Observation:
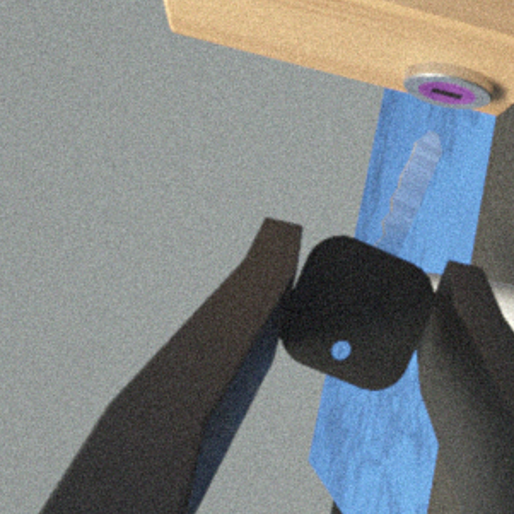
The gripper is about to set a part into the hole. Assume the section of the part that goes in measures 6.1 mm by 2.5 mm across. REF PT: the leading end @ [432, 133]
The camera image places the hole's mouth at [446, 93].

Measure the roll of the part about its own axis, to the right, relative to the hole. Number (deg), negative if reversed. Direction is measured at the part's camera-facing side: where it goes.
0
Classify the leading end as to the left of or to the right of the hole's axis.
Left
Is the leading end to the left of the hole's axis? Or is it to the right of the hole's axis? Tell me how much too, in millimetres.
1 mm left
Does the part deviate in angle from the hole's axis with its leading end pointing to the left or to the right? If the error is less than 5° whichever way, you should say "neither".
Right
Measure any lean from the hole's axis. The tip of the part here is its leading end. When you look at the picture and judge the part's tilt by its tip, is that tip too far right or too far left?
The tip is too far right.
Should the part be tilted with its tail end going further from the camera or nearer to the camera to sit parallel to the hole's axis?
Nearer
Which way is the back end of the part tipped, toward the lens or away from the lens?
Away from the lens
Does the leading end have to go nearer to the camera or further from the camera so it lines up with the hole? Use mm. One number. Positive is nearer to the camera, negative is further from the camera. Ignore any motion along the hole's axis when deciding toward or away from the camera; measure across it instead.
-1
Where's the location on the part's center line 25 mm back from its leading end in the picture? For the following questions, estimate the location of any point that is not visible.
[385, 246]
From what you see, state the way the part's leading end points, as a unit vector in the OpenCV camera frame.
[0.39, -0.92, 0.04]
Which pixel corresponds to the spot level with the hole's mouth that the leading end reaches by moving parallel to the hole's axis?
[441, 90]
